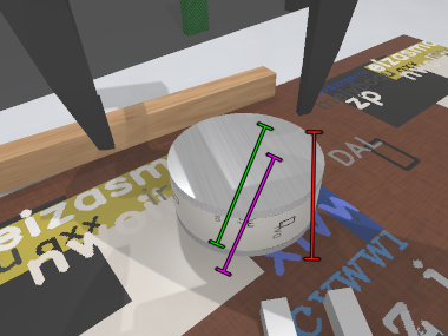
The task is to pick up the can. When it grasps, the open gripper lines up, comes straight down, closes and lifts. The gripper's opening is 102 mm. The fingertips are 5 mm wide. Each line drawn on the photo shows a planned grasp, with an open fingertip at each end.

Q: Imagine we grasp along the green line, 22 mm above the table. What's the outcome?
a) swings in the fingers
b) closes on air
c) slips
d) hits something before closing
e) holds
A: e
